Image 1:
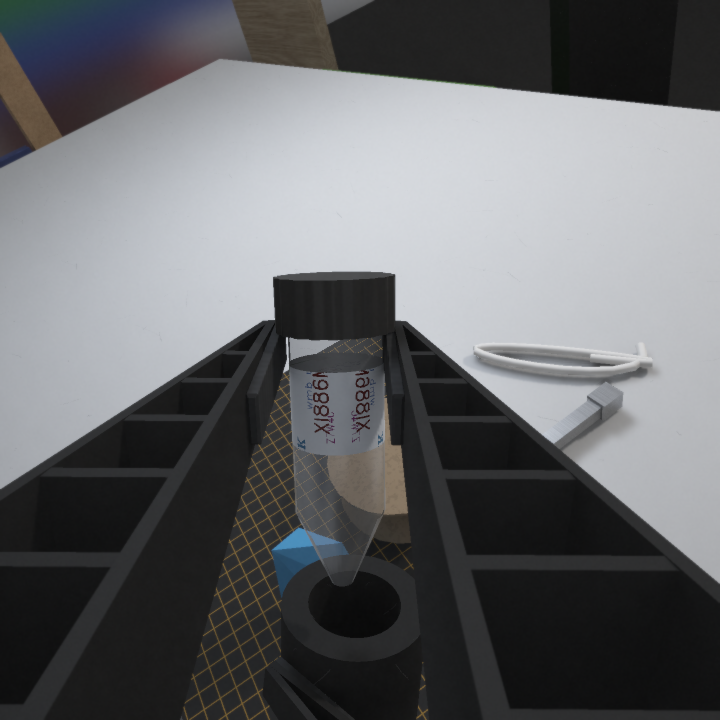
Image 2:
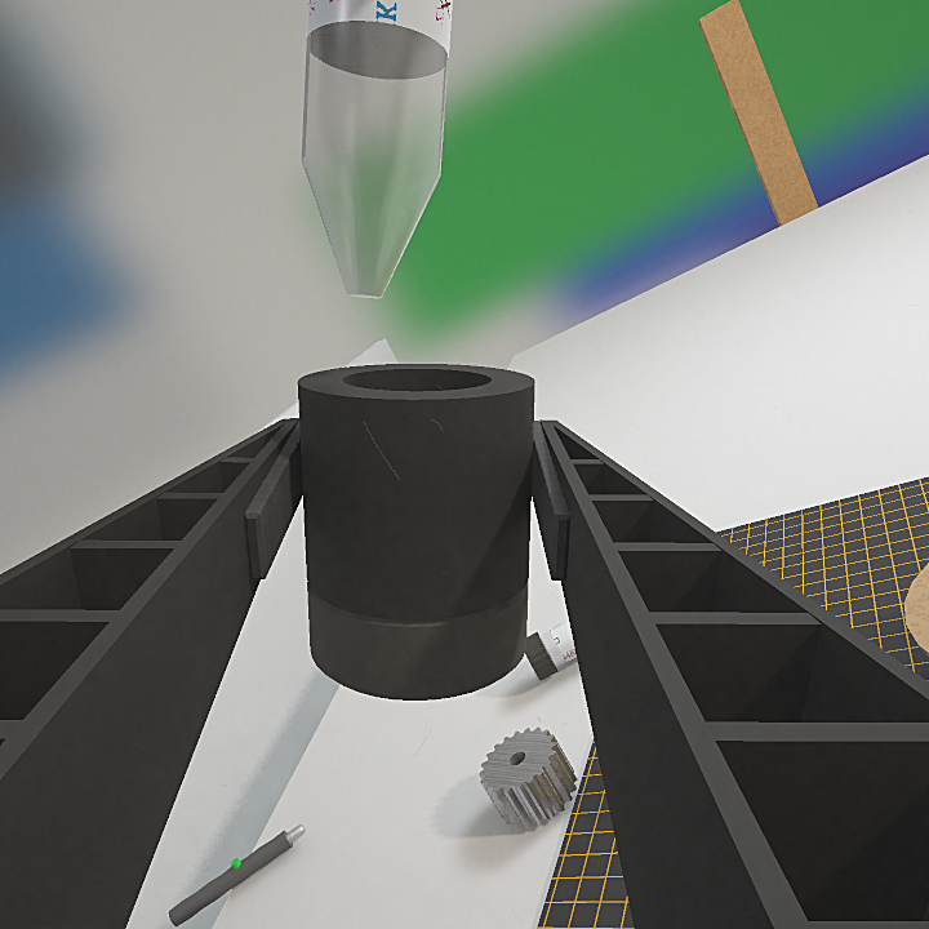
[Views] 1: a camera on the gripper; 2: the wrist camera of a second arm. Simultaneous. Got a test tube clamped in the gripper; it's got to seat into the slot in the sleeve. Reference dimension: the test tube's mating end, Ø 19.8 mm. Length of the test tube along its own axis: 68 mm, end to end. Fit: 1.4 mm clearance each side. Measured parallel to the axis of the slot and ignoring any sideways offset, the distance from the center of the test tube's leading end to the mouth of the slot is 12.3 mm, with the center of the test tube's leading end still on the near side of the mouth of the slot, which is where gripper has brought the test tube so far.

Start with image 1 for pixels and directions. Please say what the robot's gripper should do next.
Swing the test tube's back end 3.9 deg right and 7.6 deg closer to the camera, pivoting on its tip. Move the test tube 3.1 mm right and 7.1 mm farther from the camera. Then slide it straight in.
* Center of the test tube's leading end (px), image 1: (342, 580)
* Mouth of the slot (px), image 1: (354, 601)
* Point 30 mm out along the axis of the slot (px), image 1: (360, 495)
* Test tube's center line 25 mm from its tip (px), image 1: (339, 476)
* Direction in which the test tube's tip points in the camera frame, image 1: [0.02, 0.98, 0.21]
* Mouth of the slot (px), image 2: (417, 378)
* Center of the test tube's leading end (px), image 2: (364, 296)
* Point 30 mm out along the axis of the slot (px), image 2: (416, 169)
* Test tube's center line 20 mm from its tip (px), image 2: (372, 153)
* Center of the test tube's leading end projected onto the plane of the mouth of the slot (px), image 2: (366, 380)
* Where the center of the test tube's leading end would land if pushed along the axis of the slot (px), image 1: (340, 623)
